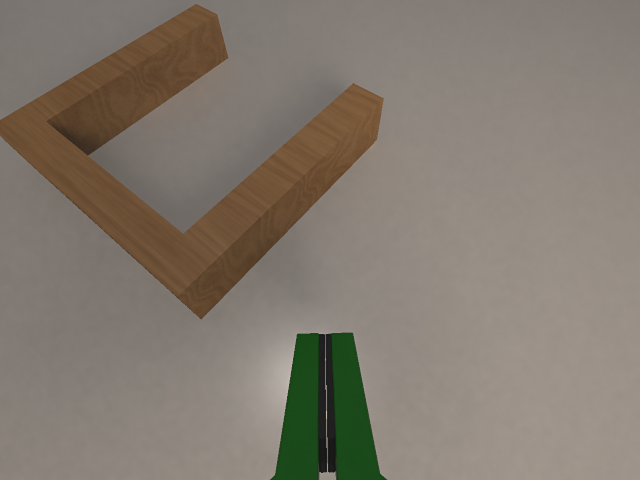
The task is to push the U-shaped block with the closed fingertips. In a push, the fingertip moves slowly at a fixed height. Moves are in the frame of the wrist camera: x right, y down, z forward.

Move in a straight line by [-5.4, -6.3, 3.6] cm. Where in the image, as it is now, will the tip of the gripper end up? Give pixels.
[207, 189]

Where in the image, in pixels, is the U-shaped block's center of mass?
[175, 151]

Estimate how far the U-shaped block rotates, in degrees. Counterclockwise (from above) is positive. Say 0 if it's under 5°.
0

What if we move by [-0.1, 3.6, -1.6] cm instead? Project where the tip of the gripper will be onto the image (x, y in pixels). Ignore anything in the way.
[322, 476]
